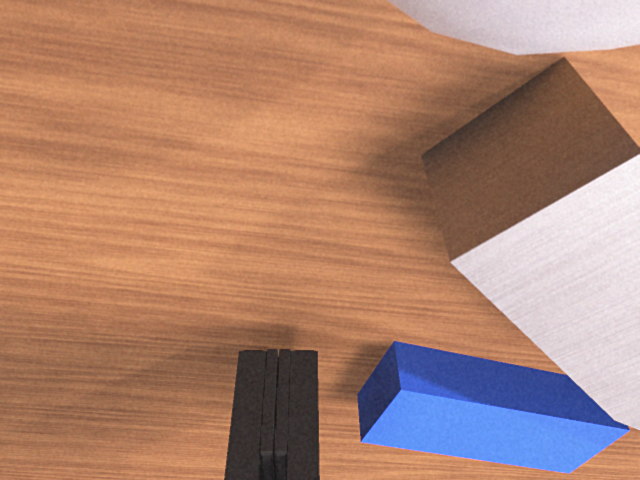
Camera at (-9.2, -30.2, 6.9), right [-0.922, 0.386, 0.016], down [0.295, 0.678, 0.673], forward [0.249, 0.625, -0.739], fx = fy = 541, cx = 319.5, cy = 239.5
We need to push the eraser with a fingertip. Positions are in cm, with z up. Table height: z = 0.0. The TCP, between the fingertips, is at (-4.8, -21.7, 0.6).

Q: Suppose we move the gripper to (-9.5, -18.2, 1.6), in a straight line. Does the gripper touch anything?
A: Yes.
